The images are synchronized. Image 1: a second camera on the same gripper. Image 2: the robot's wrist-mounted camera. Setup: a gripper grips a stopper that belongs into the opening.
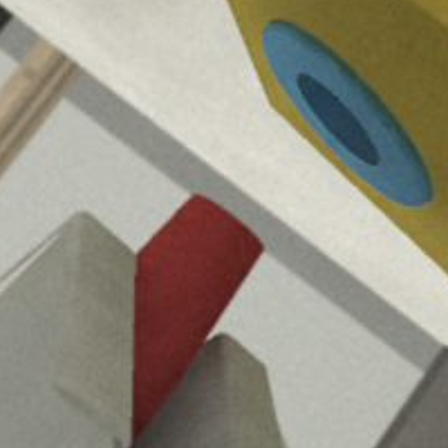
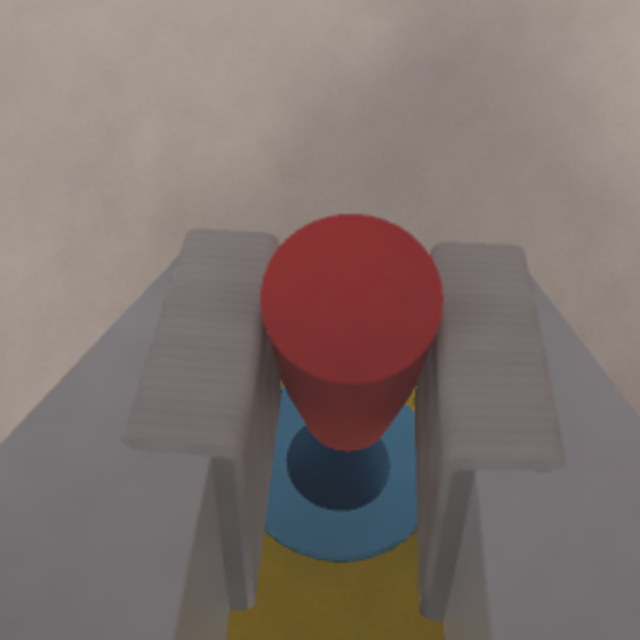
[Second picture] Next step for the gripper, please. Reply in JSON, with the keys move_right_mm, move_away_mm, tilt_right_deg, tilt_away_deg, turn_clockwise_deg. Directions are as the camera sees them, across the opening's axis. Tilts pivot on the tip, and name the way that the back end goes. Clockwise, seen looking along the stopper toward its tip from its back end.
{"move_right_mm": 0.9, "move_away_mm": 0.3, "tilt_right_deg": 3, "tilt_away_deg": 14, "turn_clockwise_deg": 0}
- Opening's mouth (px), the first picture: (336, 120)
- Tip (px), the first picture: (228, 222)
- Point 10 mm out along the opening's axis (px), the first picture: (261, 182)
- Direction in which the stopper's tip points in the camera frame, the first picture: [0.63, -0.77, 0.13]
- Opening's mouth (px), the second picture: (338, 462)
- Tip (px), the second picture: (347, 406)
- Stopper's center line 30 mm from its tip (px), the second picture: (351, 306)
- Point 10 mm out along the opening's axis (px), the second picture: (349, 427)
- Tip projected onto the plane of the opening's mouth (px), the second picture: (330, 462)
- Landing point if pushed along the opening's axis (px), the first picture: (342, 127)
